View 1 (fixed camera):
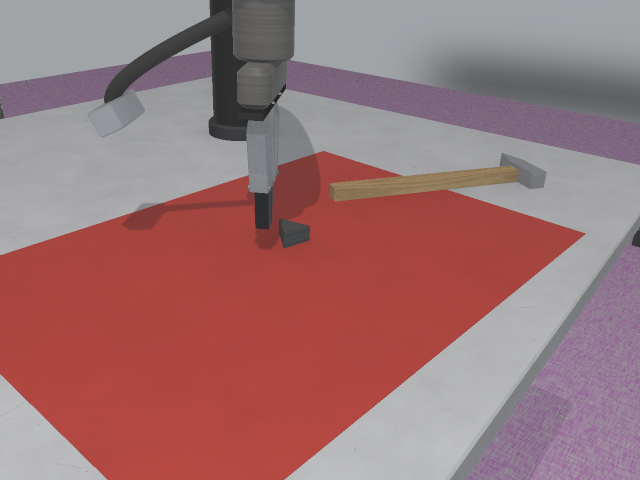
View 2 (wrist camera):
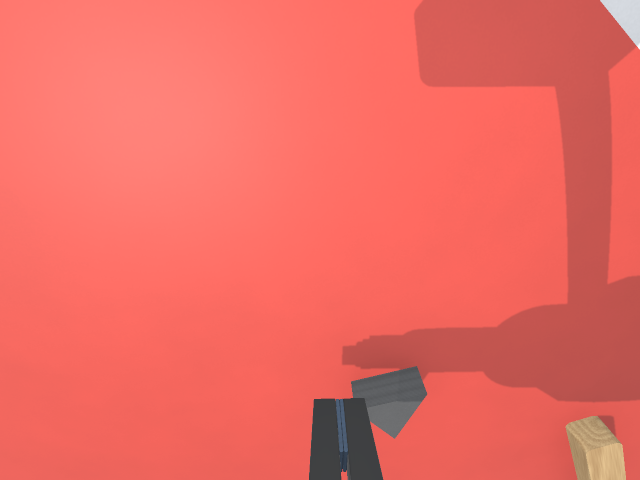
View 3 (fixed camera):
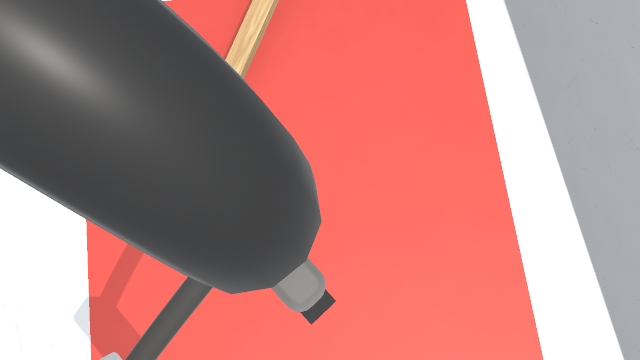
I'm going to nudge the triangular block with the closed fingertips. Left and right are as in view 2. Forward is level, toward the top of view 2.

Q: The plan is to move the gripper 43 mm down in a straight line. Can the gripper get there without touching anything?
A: No
